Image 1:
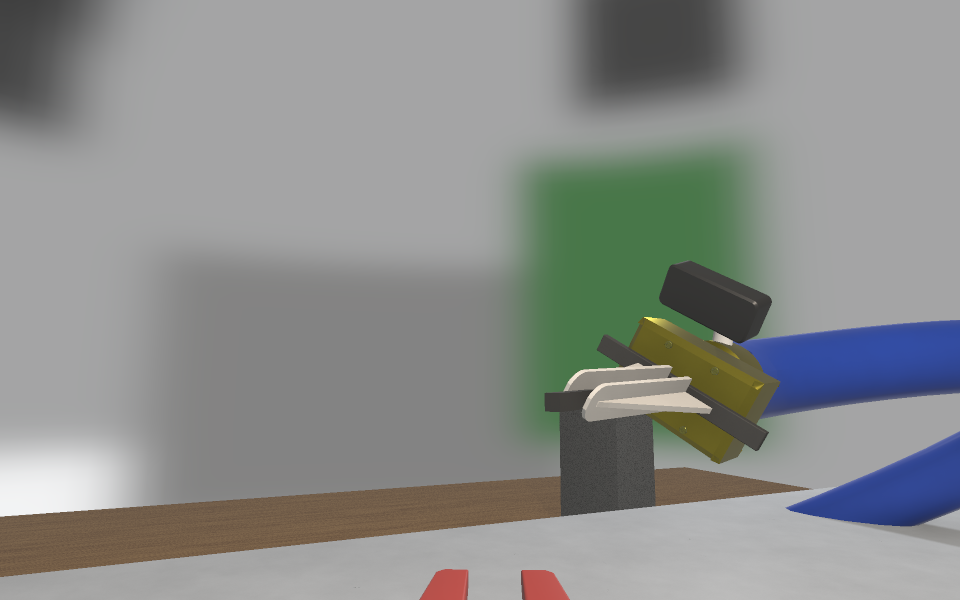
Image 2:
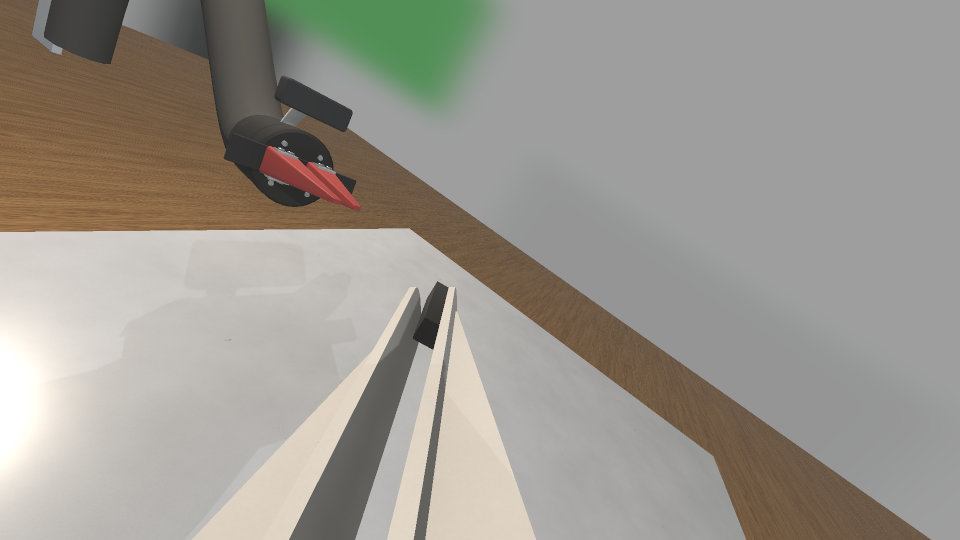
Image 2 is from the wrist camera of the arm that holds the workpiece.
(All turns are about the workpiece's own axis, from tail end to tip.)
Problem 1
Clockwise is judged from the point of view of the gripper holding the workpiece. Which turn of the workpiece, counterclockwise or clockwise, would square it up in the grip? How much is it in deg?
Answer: Counterclockwise, 31°

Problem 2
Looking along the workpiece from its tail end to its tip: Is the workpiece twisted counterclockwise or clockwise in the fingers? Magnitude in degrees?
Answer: Clockwise, 31°
